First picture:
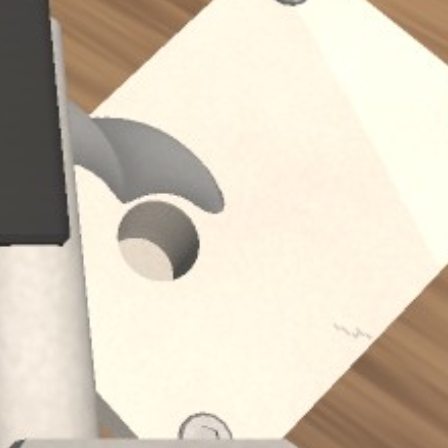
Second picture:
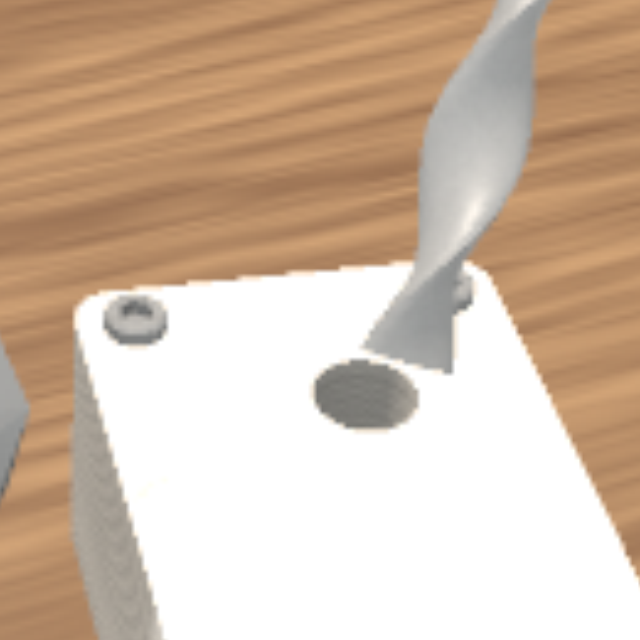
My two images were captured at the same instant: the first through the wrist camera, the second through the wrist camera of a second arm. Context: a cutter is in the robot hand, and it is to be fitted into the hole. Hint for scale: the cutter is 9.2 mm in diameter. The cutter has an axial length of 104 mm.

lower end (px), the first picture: [196, 183]
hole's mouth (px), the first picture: [158, 240]
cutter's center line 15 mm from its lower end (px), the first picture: [134, 163]
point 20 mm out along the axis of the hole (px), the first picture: [179, 207]
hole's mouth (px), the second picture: [365, 395]
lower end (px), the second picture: [406, 361]
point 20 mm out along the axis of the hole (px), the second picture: [387, 225]
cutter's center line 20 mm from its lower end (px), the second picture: [475, 145]
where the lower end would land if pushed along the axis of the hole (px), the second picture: [395, 438]
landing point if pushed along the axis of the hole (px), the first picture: [185, 200]

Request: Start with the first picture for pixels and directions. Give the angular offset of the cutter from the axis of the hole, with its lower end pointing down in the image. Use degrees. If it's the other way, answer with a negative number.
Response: -1.1

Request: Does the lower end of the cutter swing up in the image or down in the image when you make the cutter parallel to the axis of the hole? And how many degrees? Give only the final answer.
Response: 1.1° down

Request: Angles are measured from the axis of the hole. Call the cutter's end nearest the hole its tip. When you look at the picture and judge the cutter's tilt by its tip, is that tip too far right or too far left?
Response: The tip is too far right.

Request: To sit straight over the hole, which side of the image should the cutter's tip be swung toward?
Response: Left

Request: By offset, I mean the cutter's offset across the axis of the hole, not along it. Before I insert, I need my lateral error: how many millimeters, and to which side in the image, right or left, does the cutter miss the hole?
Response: 4.0 mm, right

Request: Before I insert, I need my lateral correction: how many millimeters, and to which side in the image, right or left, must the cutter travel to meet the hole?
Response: 4.0 mm, left

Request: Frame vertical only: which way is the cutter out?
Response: Toward the top
